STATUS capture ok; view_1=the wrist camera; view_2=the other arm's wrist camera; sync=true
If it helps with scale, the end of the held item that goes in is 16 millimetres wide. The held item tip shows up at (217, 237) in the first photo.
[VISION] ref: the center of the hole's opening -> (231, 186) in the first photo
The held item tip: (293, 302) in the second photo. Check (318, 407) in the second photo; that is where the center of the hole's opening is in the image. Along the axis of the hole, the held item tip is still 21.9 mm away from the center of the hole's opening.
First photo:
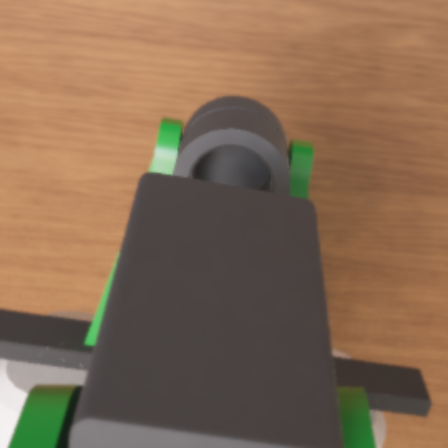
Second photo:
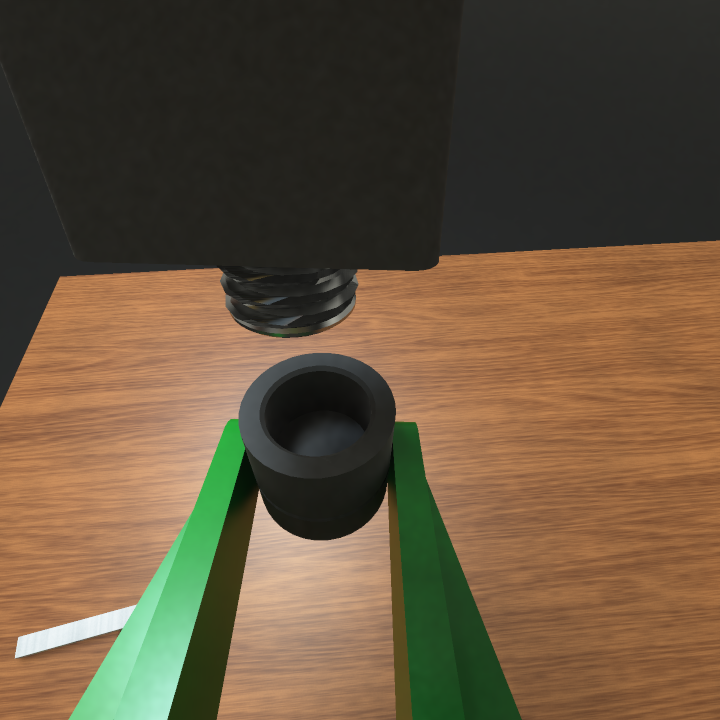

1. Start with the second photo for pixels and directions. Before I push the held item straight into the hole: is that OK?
No. Swing the held item's back end 6° nearer to the camera, pivoting on its tip. Shift the held item 1.8 mm to the right and 0.6 mm further from the camera. Then slide it straight in.
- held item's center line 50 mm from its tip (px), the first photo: (204, 400)
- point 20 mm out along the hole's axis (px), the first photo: (227, 230)
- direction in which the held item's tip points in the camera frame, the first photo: [-0.01, -0.45, 0.89]
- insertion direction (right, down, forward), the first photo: [0.01, -0.53, 0.85]
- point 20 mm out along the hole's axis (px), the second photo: (308, 310)
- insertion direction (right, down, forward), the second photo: [-0.01, 0.70, 0.71]
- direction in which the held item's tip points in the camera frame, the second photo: [-0.02, 0.77, 0.64]
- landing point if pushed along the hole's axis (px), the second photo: (307, 411)
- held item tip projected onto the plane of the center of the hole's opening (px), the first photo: (222, 188)
